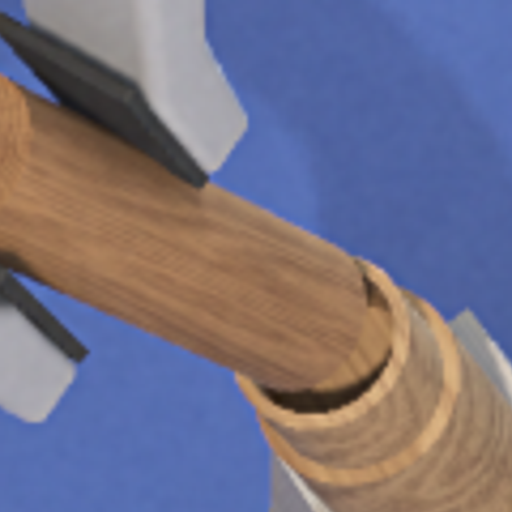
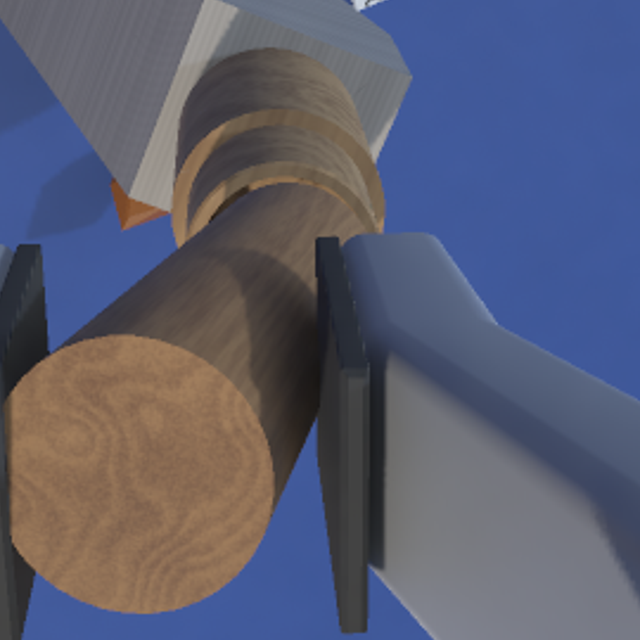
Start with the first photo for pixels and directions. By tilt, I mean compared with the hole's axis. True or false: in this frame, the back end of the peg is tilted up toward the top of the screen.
False
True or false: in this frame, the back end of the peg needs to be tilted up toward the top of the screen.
True
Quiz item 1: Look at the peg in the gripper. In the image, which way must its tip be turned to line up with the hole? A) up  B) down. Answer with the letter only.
B
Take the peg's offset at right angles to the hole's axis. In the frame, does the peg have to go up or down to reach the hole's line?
It has to go down in the frame.
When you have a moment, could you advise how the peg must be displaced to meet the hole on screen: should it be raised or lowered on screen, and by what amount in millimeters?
Lowered, 1 mm
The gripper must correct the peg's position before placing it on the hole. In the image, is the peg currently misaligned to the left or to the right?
To the left
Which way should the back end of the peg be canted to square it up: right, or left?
It should be canted right.
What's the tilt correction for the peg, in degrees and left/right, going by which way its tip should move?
14.0° left
